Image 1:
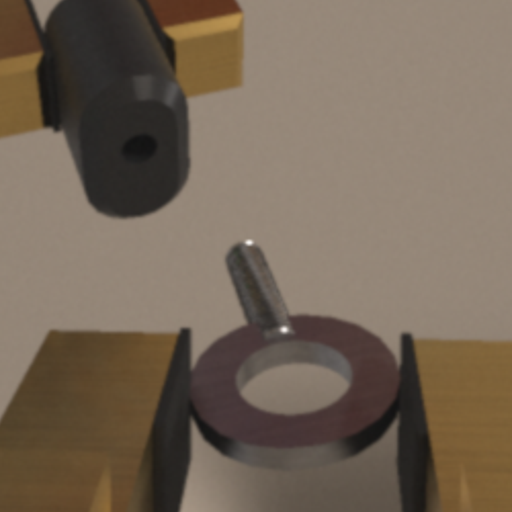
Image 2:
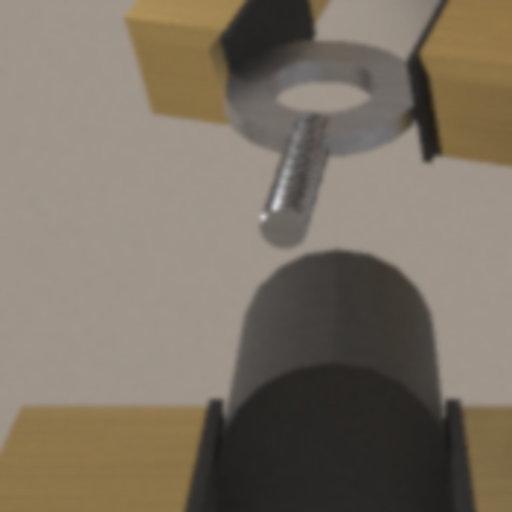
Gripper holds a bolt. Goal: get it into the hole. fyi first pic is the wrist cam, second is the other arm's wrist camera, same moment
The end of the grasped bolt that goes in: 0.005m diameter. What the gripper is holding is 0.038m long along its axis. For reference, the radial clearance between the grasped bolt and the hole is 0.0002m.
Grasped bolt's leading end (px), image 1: (243, 257)
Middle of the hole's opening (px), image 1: (139, 148)
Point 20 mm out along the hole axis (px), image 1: (180, 244)
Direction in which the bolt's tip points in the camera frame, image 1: [-0.24, -0.36, 0.90]
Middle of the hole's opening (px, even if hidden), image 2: (339, 368)
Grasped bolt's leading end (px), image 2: (282, 229)
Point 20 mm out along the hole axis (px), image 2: (342, 286)
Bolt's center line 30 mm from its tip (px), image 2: (326, 85)
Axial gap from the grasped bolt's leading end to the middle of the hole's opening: 27.7 mm
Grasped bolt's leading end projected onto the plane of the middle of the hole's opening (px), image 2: (267, 333)
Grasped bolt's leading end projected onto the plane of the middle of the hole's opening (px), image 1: (179, 123)
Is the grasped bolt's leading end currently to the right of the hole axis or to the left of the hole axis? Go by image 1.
Right
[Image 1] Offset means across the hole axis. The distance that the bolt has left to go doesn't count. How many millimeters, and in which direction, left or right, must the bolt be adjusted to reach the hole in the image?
6.8 mm, left
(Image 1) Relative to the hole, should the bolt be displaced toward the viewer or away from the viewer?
Away from the viewer
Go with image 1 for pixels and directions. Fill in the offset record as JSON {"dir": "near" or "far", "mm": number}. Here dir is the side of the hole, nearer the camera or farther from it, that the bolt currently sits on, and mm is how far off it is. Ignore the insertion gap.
{"dir": "near", "mm": 1.3}
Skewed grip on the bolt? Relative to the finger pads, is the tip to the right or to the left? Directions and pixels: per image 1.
Left
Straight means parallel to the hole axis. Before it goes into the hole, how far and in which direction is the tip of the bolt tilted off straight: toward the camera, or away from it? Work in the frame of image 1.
17° away from the camera
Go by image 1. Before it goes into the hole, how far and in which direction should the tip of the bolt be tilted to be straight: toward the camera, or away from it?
17° toward the camera
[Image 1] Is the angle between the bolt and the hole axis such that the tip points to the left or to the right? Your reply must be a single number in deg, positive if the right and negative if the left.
+3
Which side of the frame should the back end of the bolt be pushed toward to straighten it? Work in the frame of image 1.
Right
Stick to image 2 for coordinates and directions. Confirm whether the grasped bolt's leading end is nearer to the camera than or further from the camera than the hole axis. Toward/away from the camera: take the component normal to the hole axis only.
Nearer
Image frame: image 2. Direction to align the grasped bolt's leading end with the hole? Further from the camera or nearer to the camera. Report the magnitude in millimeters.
Further, 2.5 mm
